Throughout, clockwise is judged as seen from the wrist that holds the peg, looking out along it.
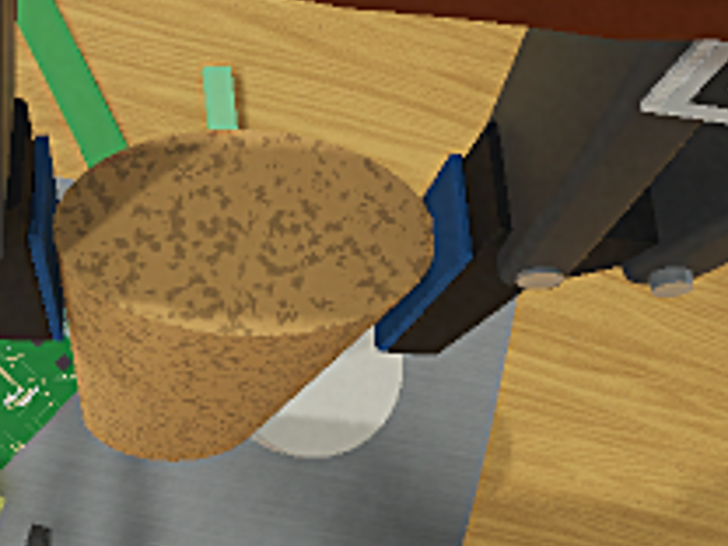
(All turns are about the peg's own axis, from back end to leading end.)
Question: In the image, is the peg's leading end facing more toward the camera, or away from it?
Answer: Away
